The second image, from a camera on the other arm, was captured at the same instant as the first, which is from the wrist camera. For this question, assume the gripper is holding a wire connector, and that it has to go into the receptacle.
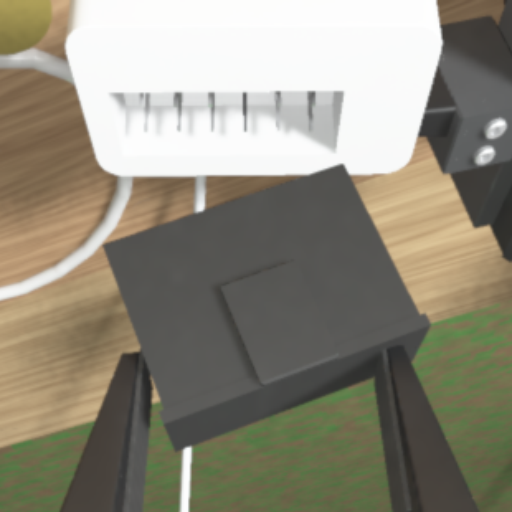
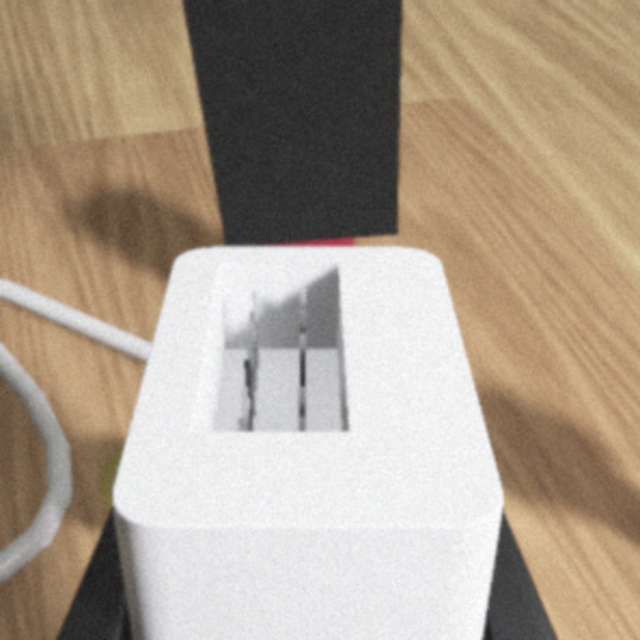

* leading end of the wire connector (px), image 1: (226, 227)
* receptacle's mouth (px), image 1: (228, 124)
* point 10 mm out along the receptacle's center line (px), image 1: (228, 170)
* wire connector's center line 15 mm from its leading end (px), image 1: (261, 306)
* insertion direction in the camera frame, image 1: [-0.02, -0.93, 0.37]
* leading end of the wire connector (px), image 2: (304, 98)
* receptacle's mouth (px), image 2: (275, 335)
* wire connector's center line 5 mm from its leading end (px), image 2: (300, 48)
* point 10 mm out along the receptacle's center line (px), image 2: (273, 246)
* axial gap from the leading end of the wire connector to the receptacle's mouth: 24.2 mm
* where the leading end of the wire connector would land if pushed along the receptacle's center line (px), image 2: (304, 334)
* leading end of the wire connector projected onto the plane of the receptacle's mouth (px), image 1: (226, 111)
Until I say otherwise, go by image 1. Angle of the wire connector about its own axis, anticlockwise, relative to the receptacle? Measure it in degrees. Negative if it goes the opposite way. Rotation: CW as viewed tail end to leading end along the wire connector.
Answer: 1.2
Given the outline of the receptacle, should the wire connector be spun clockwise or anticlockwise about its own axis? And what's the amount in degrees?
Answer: 1.2° clockwise
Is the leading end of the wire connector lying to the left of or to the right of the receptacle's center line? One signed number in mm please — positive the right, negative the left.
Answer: -0.3
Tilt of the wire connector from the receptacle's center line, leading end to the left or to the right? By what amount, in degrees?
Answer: 20.7° left
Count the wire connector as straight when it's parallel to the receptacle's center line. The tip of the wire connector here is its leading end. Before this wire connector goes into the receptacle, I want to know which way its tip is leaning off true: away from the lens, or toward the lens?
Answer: Toward the lens
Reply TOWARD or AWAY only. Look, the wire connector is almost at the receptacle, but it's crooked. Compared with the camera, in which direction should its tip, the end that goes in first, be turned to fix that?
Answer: AWAY
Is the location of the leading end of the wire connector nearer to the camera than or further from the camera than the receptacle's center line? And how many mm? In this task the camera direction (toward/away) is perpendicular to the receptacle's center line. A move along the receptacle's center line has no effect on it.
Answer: 3.2 mm nearer
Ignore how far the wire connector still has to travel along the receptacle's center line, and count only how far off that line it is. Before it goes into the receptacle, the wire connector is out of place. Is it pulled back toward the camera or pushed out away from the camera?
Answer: Pulled back
